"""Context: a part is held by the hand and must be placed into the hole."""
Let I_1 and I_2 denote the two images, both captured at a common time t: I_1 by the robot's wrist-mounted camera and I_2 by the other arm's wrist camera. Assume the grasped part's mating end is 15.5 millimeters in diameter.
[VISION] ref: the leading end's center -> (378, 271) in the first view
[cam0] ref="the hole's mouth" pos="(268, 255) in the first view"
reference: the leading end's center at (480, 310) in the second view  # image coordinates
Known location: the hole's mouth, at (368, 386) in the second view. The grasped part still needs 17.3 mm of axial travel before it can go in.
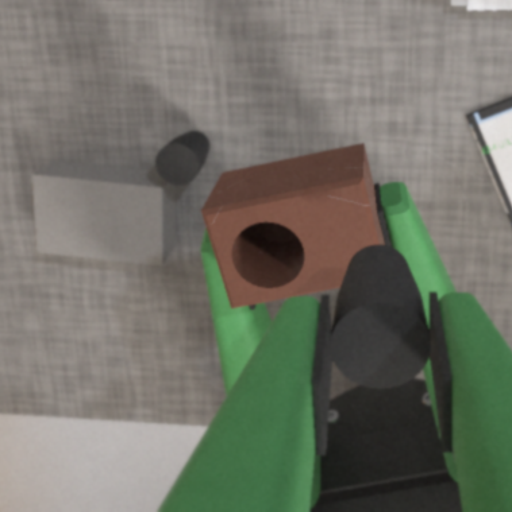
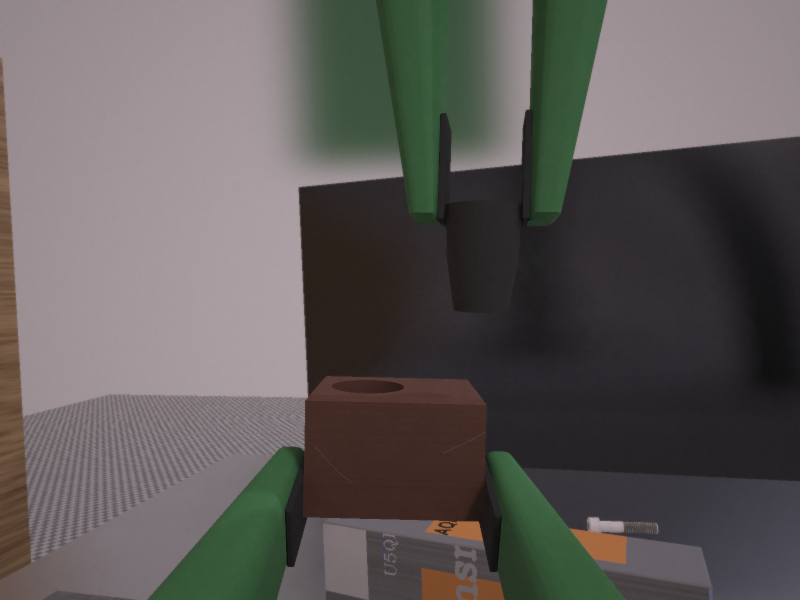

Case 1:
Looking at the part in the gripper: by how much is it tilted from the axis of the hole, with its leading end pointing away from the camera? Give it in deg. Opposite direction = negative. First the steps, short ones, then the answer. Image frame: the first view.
If it were straight, the part would be seen about 28° from end-on
It's seen about 31° from end-on
Its back end leans 31 - 28 = 3° away from the camera, so its leading end points towards the camera
Answer: -3

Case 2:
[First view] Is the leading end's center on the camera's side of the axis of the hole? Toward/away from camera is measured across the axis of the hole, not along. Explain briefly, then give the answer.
The first view: leading end at (378, 271), hole at (268, 255)
The second view: leading end at (480, 310), hole at (368, 386)
Let g be the gap along the axis, d the offset away from the first view's camera, and s the offset to the right in the first view
s ≈ 22.8 mm
In the first view it looks -2.5 mm out along the axis: 0.47 g + 0.87 d - 0.13 s = -2.5
In the second view it looks 16.8 mm out along the axis: 0.98 g - 0.17 d - 0.07 s = 16.8
Solving: g = 17.2 mm, d = -8.8 mm
Answer: Yes
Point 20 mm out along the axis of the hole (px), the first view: (253, 304)
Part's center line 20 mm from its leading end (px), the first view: (380, 335)
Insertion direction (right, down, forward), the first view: [0.01, -0.27, 0.96]
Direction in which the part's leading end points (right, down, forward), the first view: [0.01, -0.31, 0.95]
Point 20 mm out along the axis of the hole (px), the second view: (370, 295)
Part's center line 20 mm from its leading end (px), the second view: (483, 219)
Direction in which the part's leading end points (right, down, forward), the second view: [-0.02, 1.00, 0.07]
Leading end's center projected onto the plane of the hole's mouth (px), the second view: (478, 388)
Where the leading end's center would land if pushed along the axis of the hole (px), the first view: (377, 232)
